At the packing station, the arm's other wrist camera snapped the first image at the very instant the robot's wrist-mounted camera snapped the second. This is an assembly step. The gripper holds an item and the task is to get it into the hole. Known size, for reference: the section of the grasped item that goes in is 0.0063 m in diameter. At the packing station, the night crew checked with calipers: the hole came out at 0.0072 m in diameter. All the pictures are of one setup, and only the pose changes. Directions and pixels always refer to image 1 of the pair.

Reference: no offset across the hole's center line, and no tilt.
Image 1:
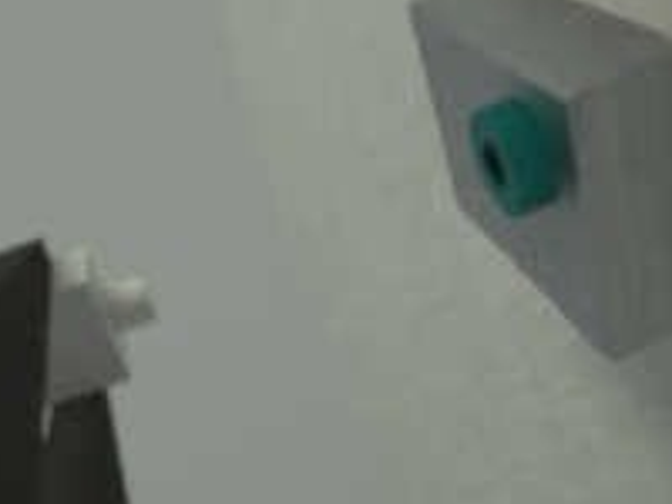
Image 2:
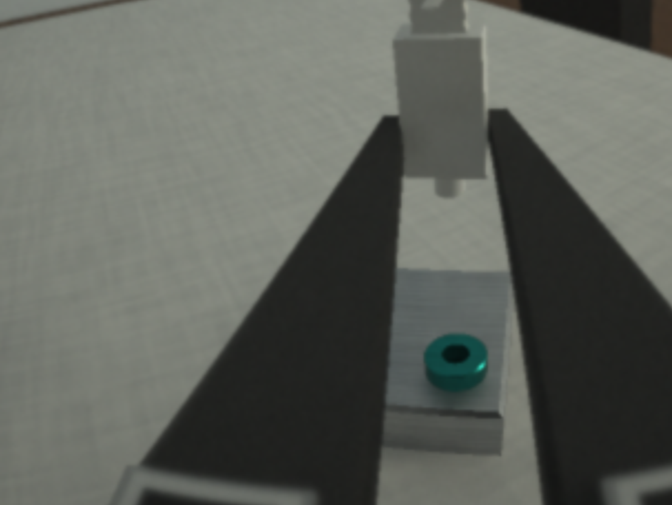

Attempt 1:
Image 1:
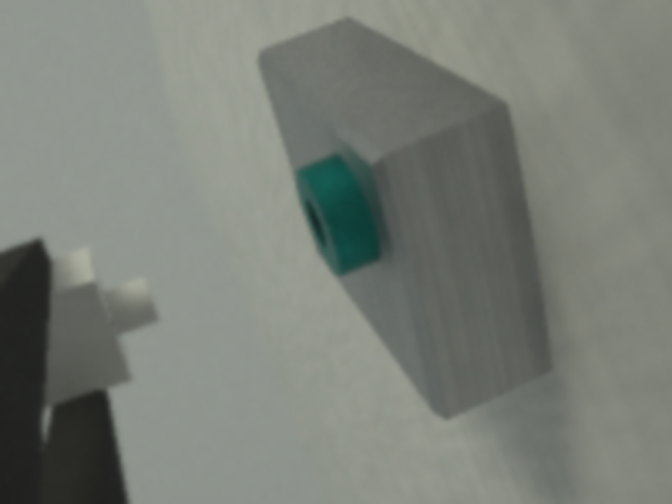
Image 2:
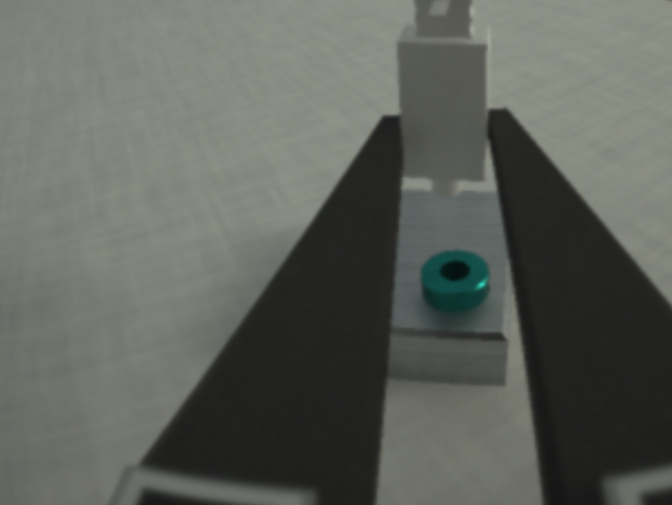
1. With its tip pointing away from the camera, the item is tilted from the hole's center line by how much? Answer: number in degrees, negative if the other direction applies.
1
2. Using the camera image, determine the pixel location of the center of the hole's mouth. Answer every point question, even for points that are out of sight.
(316, 223)
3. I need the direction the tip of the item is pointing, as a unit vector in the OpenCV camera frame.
[0.95, -0.32, 0.02]

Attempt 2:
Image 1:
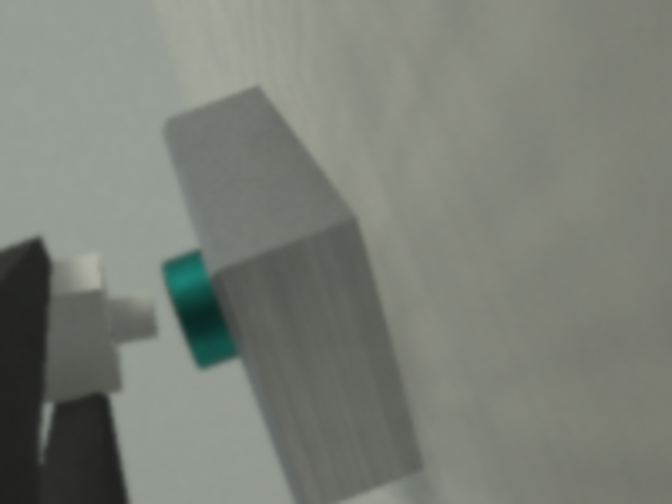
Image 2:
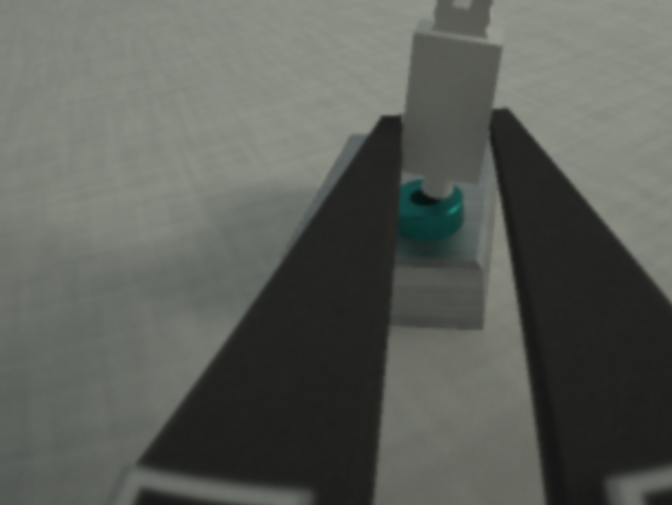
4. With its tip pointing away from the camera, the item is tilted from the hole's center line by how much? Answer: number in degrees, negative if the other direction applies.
4
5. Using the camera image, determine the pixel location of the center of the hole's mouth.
(180, 316)
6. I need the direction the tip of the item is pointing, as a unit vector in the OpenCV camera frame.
[0.98, -0.18, 0.00]

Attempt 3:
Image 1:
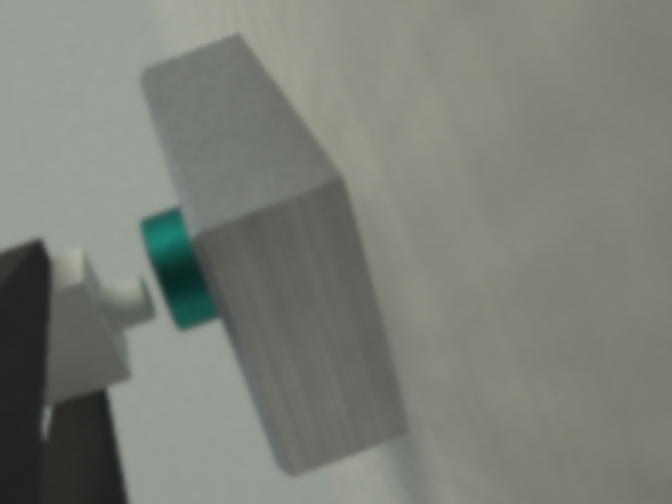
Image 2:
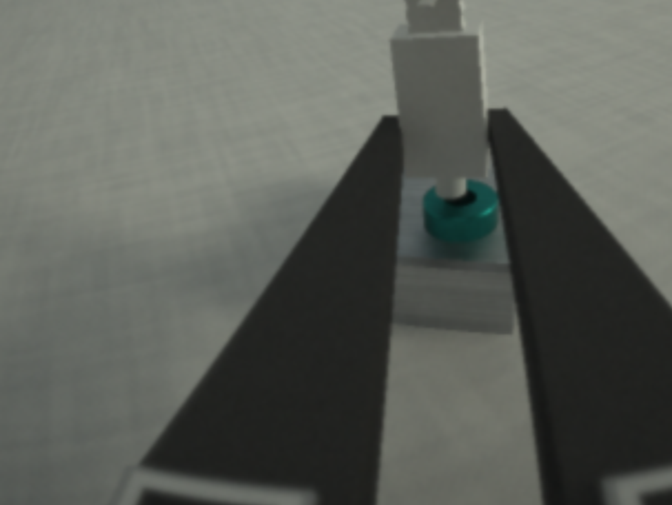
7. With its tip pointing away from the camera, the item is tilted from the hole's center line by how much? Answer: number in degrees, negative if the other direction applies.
-2
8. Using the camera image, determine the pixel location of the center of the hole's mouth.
(159, 276)
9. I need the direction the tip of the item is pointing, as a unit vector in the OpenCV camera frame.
[0.93, -0.37, -0.07]

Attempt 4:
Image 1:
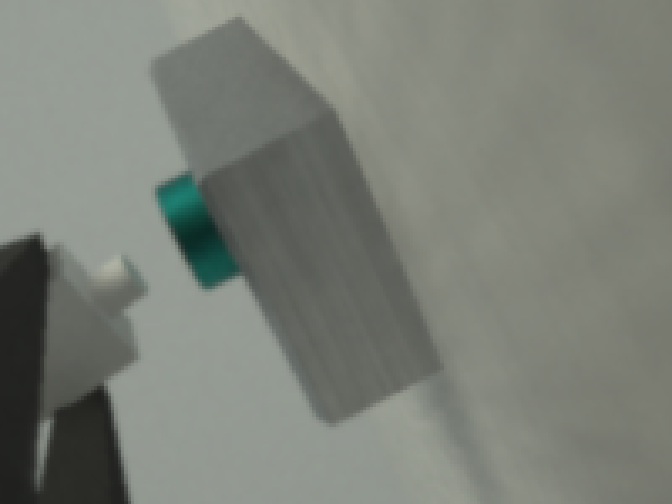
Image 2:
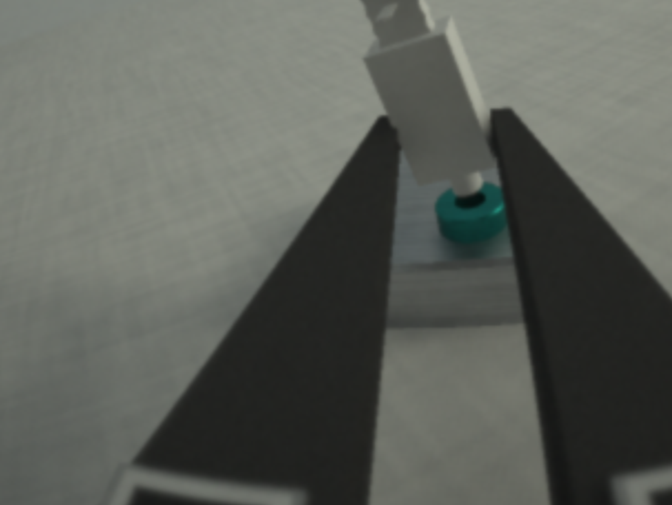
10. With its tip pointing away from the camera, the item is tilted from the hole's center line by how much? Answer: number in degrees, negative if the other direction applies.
-3
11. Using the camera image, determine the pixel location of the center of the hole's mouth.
(179, 240)
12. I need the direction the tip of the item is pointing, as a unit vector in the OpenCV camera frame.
[0.80, -0.60, -0.10]
